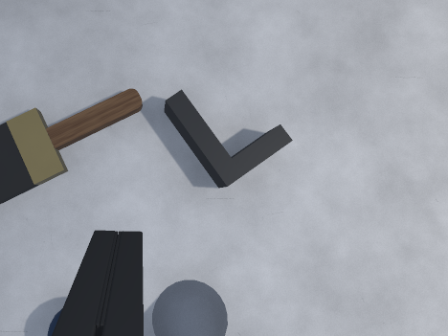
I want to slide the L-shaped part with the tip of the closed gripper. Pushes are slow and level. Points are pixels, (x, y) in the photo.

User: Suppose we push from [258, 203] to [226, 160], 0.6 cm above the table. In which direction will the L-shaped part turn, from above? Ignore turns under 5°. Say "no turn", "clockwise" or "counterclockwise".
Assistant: no turn
